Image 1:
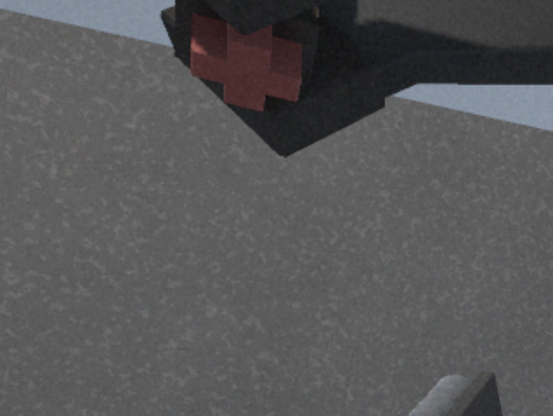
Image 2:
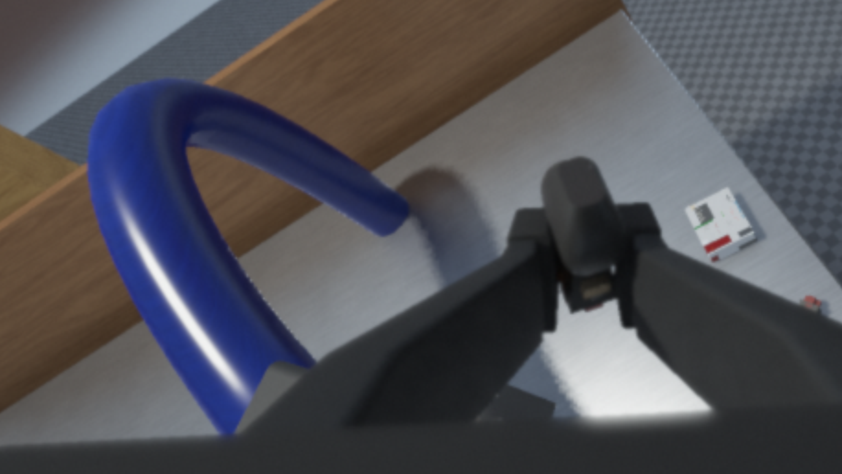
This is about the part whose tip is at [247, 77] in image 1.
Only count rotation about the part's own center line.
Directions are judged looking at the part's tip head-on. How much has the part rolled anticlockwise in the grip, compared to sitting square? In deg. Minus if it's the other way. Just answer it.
-16.3

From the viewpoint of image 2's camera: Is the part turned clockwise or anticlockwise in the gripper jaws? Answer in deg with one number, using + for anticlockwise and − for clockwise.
16.3

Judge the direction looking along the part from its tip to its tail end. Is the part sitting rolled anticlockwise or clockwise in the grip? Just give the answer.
clockwise

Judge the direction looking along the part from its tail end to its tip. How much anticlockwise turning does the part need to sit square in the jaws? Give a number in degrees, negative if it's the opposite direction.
-16.3
